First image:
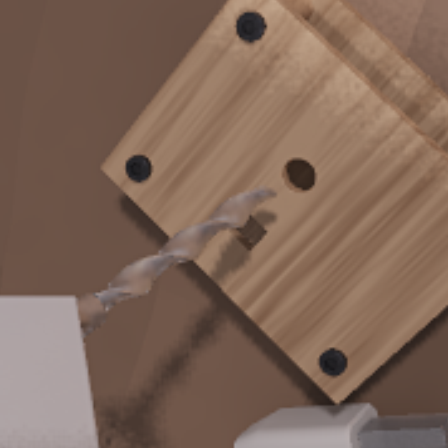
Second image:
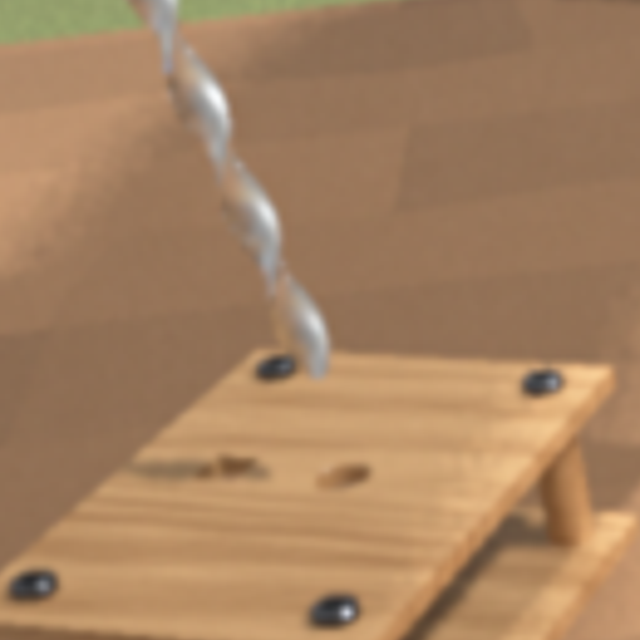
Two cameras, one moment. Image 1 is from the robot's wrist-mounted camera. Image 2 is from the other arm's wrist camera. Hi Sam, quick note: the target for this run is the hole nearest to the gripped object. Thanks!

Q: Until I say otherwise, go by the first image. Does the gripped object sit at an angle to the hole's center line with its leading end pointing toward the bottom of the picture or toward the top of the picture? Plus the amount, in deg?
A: up, 10°
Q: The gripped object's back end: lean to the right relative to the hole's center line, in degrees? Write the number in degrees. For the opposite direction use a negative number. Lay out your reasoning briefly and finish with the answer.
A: Leading end at (264, 192)
30 mm back along its center line: (139, 277)
If it were straight, that would be at (171, 251)
The difference has a component of 33.8 px to the left
At about 6.78 px/mm, that's 33.8 / 6.78 = 5.0 mm
Its back end leans asin(5.0 / 30) = 10° that way, so its leading end points to the right
Final answer: -10
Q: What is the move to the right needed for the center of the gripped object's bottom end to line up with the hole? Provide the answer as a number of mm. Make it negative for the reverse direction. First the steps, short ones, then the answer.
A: Leading end at (264, 192), hole at (298, 176)
Gap along the axis ≈ 11.0 mm
Pushed straight in, it lands at (293, 174)
Its miss has a component of 5.2 px to the left
Scale that way ≈ 6.12 px/mm
Offset = 5.2 / 6.12 = 0.8 mm
Final answer: +0.8
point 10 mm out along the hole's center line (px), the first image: (272, 192)
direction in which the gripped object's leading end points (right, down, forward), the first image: [0.67, -0.45, 0.59]
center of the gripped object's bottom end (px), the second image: (318, 372)
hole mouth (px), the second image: (342, 476)
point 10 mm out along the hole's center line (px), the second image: (320, 385)
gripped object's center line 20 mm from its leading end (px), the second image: (233, 181)
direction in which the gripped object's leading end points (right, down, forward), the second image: [0.30, 0.87, 0.39]
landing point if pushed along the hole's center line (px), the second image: (342, 472)
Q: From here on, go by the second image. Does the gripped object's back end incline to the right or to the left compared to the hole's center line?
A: left
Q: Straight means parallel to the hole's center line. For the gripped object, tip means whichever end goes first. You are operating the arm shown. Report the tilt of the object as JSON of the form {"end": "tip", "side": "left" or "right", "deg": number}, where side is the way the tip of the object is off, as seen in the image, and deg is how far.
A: {"end": "tip", "side": "right", "deg": 10}
